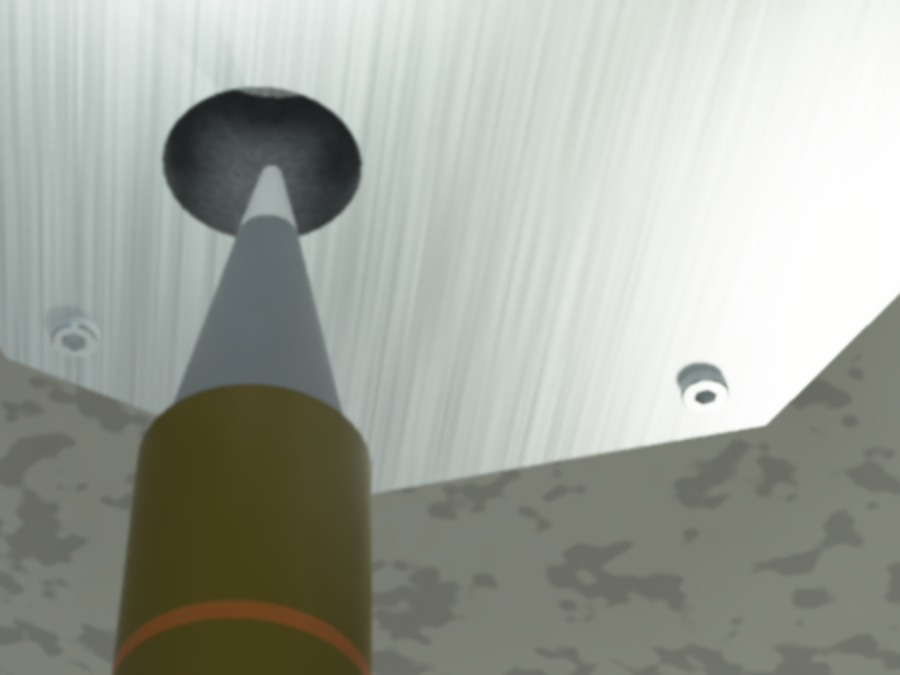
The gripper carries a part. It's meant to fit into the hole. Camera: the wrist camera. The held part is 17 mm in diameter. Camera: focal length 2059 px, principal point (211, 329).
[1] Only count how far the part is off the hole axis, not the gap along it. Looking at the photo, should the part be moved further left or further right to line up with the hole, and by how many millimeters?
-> Further left, 0.9 mm
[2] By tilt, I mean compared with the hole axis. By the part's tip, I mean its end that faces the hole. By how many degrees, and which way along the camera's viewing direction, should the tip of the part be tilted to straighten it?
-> 2.6° toward the camera
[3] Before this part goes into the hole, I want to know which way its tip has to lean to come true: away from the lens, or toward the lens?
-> Toward the lens
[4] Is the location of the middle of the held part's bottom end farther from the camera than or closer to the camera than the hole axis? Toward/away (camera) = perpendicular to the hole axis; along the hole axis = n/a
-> closer
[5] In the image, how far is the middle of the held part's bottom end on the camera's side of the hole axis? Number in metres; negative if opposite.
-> 0.0023
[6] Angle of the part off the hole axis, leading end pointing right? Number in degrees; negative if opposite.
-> -0.7
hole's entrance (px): (261, 166)
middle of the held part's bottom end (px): (271, 173)
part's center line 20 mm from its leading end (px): (262, 329)
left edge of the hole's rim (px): (162, 158)
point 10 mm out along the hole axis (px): (255, 242)
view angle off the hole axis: 39.7 deg
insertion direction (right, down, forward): [0.07, -0.70, 0.71]
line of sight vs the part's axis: 37.3 deg
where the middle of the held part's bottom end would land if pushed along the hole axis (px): (273, 146)
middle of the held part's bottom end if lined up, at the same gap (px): (259, 193)
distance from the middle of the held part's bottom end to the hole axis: 0.0025 m
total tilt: 2.7 deg
